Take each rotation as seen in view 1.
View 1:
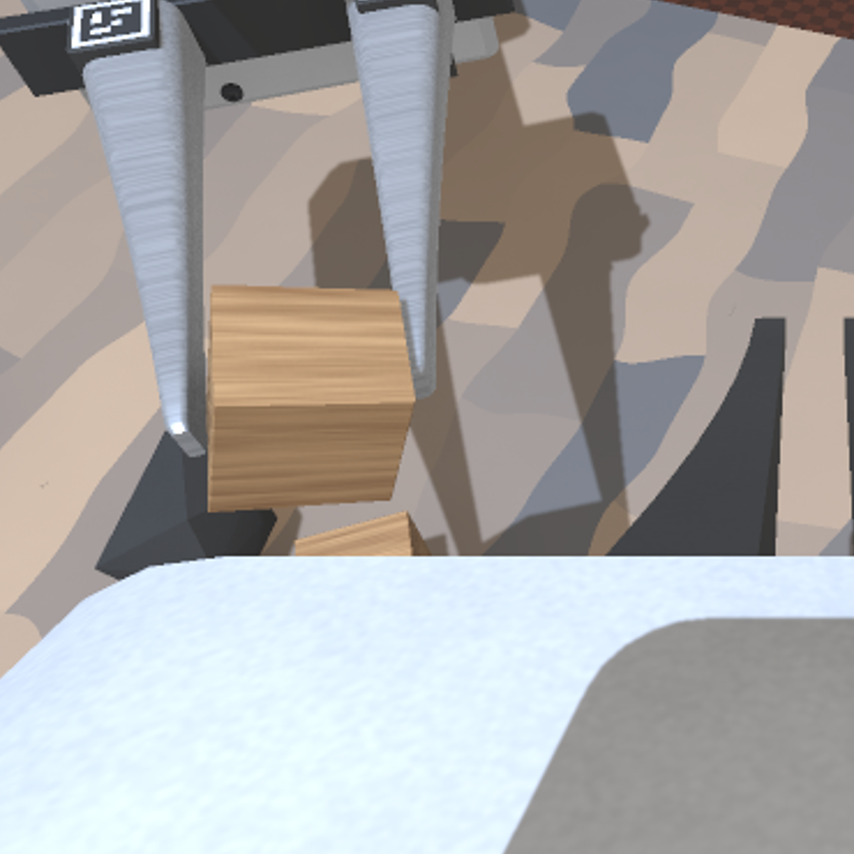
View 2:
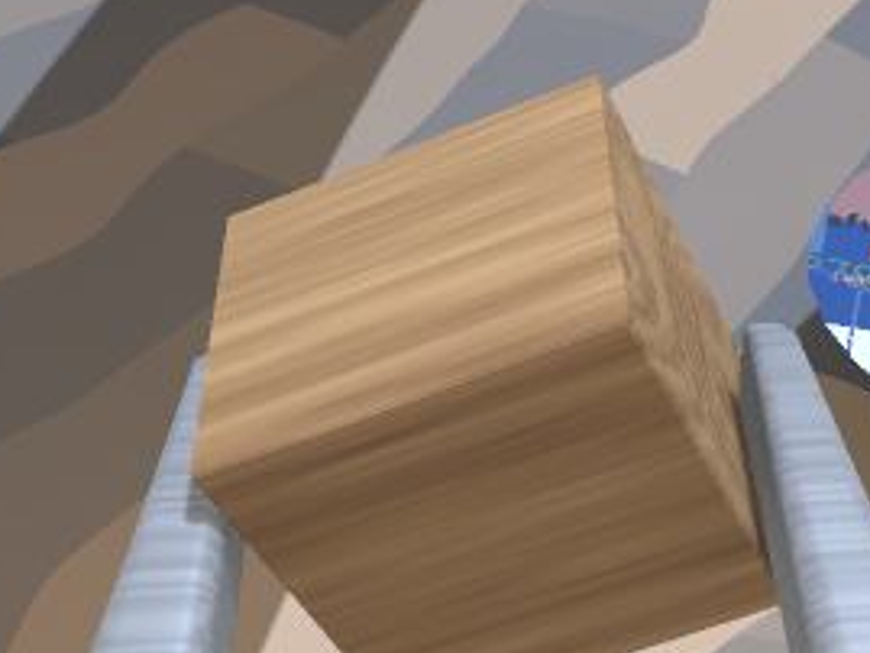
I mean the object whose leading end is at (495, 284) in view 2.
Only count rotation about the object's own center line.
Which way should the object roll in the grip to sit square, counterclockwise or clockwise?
Counterclockwise

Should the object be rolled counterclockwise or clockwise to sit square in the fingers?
Counterclockwise
